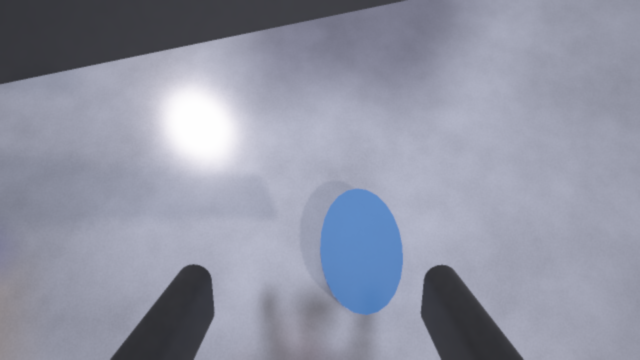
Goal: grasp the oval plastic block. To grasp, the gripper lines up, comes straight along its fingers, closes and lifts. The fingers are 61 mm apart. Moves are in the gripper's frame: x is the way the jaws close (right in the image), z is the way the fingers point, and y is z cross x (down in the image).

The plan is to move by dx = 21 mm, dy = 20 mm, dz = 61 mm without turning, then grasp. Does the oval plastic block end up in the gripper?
Yes

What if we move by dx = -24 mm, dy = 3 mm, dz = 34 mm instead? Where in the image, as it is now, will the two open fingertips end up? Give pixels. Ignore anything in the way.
(181, 249) and (335, 249)

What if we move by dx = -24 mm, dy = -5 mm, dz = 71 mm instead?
(209, 201) and (331, 202)

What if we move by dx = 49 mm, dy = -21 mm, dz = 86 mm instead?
(353, 165) and (467, 166)
